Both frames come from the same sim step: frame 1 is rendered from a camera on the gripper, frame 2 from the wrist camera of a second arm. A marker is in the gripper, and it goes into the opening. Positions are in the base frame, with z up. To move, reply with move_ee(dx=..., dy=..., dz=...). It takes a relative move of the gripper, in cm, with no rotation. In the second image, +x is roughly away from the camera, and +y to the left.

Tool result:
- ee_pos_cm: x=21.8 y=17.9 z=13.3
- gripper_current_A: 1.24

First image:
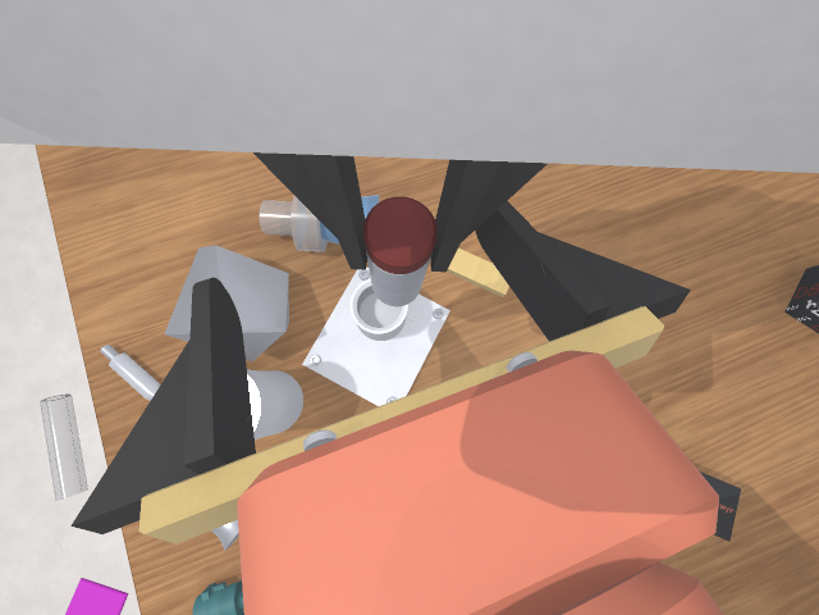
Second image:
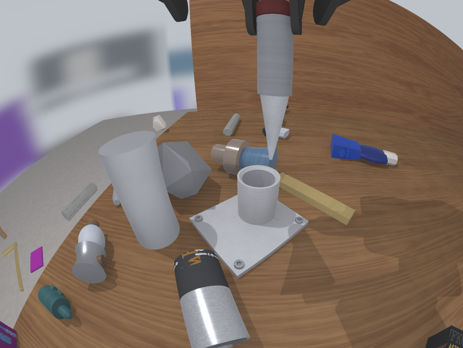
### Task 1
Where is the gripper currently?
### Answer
x=21.8 y=17.9 z=13.3
